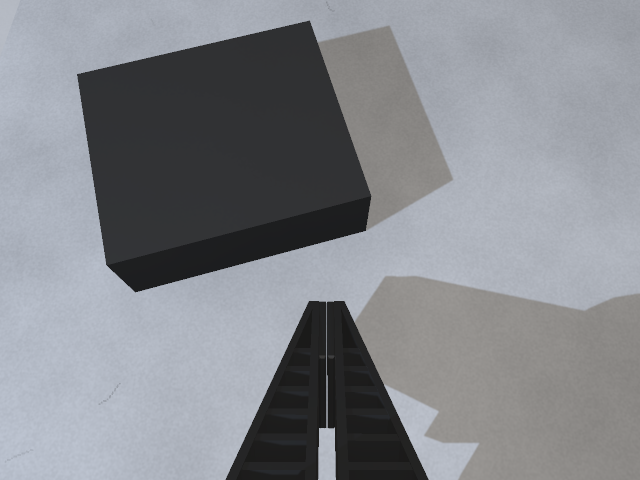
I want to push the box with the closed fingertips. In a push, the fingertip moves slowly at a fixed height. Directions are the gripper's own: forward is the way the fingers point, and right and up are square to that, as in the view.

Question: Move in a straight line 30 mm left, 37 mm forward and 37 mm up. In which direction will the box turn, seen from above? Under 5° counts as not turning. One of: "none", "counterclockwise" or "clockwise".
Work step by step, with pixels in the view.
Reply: The push goes from (326, 334) to (215, 140).
In the view, it goes mostly up.
The center of mass is at (224, 154).
The push's line passes through the center of mass.
Pushing up, through the center of mass, slides it with almost no turn.
Answer: none
